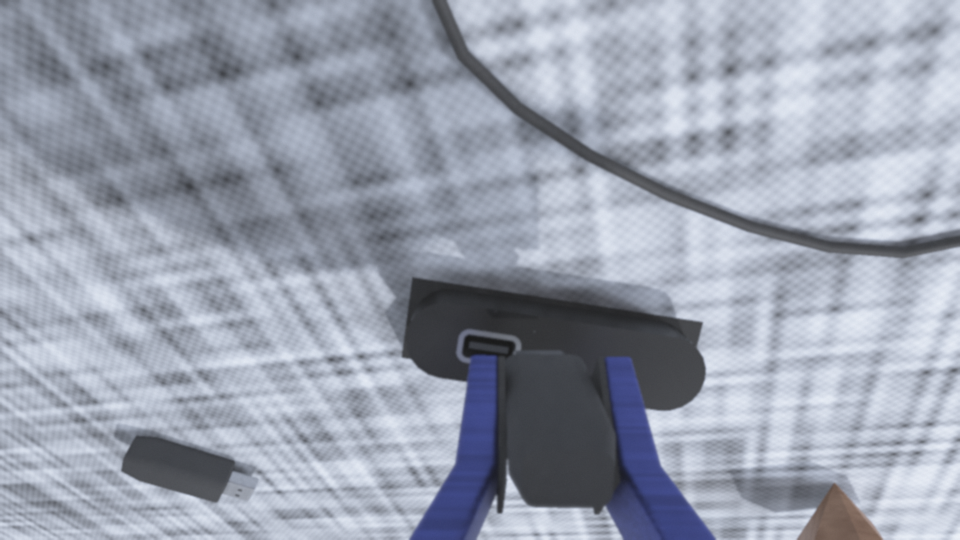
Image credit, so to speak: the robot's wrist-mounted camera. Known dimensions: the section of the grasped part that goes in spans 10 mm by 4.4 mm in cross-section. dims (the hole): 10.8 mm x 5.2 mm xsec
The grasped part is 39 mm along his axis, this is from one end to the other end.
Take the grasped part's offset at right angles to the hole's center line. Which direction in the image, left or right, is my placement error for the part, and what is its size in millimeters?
Right, 9.4 mm

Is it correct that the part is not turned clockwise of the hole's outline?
Yes
